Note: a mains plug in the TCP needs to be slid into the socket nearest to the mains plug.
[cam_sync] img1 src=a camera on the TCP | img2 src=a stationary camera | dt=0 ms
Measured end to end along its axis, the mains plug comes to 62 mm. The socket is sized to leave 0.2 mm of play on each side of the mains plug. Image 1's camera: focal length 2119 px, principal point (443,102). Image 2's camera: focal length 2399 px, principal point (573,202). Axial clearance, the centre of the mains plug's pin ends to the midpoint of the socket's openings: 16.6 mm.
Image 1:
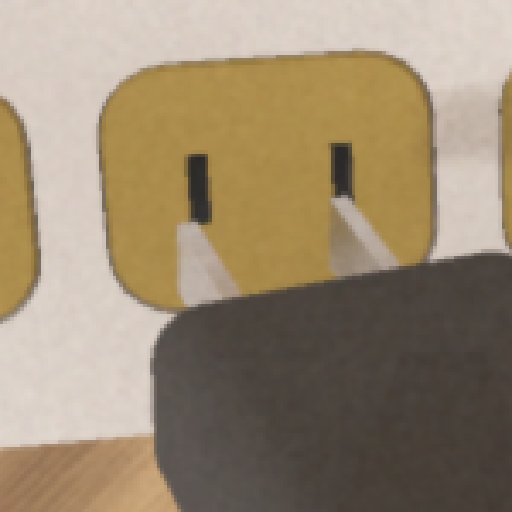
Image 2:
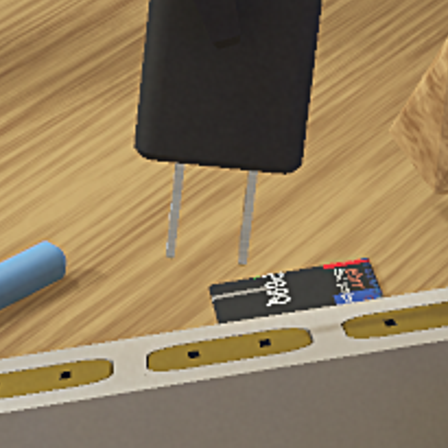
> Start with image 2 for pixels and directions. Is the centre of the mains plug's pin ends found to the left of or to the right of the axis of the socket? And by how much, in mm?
1.6 mm left

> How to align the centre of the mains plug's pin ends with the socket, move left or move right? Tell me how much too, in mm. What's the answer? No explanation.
1.6 mm right

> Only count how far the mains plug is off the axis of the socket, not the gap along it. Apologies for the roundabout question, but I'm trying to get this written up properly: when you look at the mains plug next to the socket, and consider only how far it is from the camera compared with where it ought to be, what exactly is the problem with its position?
It's too far from the camera

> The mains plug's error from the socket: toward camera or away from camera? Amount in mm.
Away from camera, 1.6 mm.

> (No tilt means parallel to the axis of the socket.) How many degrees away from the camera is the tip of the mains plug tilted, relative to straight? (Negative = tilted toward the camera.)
7°

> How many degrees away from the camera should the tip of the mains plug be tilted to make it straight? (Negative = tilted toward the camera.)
-7°

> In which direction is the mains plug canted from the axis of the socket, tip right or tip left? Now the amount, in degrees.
15° left
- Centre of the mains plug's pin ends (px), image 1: (262,242)
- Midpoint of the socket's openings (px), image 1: (271,184)
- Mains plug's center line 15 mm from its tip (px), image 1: (325,336)
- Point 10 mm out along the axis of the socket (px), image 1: (278,227)
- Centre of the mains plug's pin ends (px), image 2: (206,257)
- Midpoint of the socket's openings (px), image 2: (229,348)
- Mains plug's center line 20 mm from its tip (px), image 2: (218,148)
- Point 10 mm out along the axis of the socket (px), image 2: (221,294)
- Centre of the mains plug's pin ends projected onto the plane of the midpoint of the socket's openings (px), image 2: (220,348)
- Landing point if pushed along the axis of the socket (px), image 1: (251,168)
